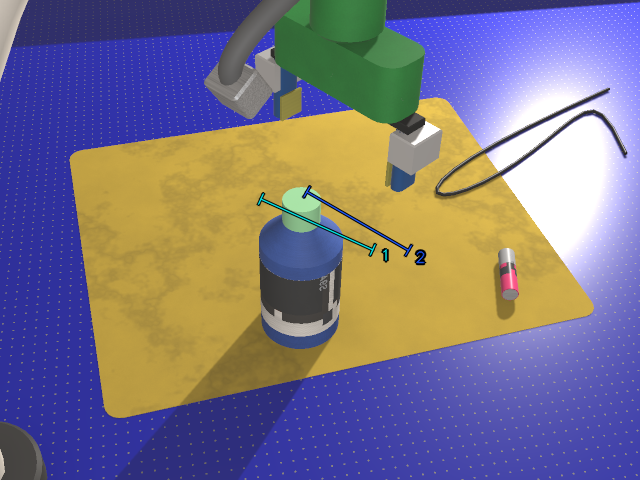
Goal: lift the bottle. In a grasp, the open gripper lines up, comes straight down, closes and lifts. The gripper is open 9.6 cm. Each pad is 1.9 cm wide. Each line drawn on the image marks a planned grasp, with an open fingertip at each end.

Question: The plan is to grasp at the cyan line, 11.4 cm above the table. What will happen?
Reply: It's held firmly, and lifts cleanly.
